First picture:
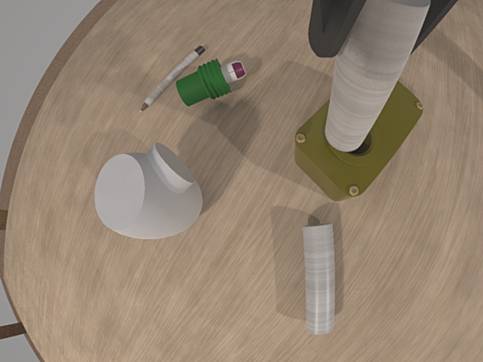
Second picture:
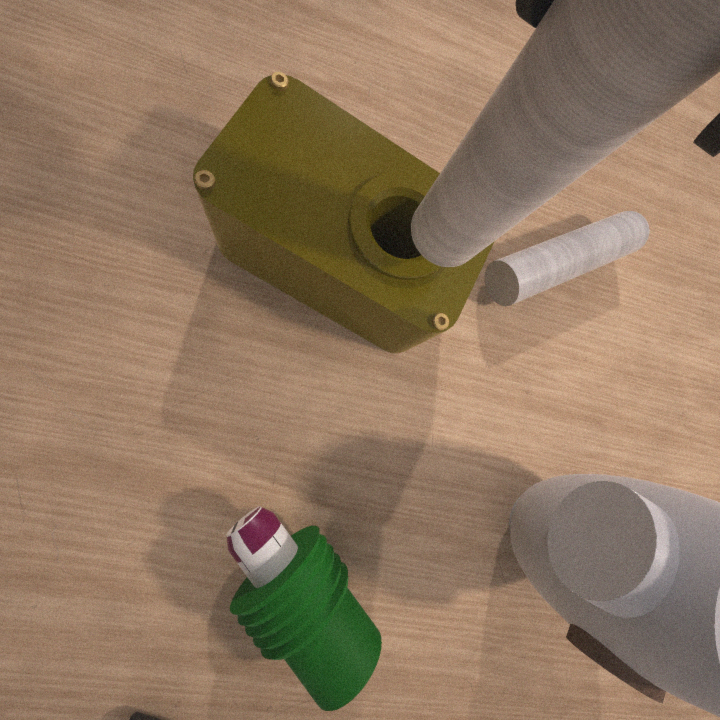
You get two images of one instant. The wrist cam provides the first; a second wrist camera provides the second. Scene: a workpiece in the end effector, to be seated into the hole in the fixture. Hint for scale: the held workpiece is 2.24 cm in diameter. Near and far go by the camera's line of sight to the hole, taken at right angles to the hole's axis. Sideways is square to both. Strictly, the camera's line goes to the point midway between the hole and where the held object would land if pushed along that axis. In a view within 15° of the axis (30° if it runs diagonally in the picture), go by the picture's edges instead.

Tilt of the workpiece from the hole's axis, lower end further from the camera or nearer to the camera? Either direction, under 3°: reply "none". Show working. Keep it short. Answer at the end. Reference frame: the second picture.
Lower end at (446, 231)
50 mm back along its center line: (571, 98)
If it were straight, that would be at (581, 81)
The difference has a component of 17.3 px nearer to the camera
At about 4.41 px/mm, that's 17.3 / 4.41 = 3.9 mm
Its top leans asin(3.9 / 50) = 4° that way, so its lower end points further from the camera
Answer: further
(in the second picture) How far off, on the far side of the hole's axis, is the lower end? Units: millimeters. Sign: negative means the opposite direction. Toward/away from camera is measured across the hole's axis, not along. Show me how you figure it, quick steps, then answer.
The second picture: lower end at (446, 231), hole at (404, 223)
The first picture: lower end at (344, 132), hole at (355, 135)
Let g be the gap along the axis, d the offset away from the second picture's camera, and s the offset to the right in the second picture
s ≈ 12.0 mm
In the second picture it looks 5.1 mm out along the axis: 0.58 g + 0.82 d - 0.07 s = 5.1
In the first picture it looks -5.9 mm across the axis (right is positive): 0.98 d - 0.22 s = -5.9
Solving: g = 14.9 mm, d = -3.3 mm
Answer: -3.3
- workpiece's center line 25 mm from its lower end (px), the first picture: (353, 108)
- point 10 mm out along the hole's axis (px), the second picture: (415, 207)
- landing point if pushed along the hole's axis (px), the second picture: (426, 252)
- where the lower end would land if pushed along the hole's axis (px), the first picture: (339, 141)
